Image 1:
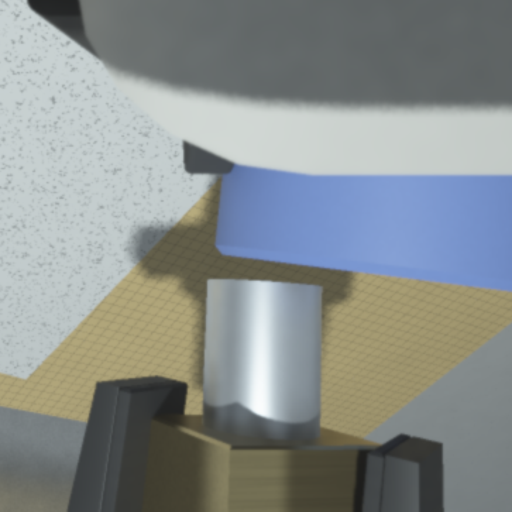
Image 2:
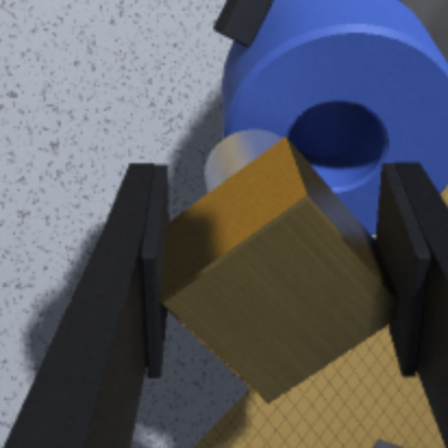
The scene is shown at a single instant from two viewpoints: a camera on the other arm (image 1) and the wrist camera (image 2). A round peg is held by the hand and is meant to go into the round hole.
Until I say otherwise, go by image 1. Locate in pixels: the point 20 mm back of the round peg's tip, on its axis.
[260, 406]
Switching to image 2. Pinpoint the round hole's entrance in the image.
[335, 147]
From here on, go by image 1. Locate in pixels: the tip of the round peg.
[264, 283]
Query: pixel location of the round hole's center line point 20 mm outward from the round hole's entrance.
[357, 405]
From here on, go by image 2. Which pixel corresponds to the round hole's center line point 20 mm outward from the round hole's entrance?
[350, 201]
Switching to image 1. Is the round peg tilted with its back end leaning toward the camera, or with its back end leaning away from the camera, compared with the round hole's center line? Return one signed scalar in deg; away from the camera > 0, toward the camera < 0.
-3
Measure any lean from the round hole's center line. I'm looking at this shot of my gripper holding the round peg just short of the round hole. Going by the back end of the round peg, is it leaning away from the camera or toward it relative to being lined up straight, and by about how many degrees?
Toward the camera, 3°
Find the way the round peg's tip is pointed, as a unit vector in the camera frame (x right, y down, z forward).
[0.07, -0.98, 0.21]
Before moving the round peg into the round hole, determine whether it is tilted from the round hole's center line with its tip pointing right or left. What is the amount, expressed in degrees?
4 degrees left
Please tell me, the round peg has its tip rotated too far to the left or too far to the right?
Too far to the left.
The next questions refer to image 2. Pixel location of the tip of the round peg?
[251, 171]
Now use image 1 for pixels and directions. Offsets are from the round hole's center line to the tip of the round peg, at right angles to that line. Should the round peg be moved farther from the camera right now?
No
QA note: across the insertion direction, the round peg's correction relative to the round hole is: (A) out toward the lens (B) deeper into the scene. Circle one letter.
A
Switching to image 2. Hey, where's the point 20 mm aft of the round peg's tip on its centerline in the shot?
[265, 225]
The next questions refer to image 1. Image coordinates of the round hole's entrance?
[367, 272]
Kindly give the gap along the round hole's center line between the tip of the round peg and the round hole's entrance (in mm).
3.9
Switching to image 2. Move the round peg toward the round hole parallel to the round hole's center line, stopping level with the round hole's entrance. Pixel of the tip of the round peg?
[250, 161]
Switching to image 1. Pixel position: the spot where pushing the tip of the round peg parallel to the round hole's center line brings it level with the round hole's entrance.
[266, 260]
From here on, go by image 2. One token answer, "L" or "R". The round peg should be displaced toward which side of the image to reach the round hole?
R
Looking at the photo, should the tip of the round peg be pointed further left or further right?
It should be pointed further right.
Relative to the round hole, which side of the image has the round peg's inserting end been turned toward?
Left
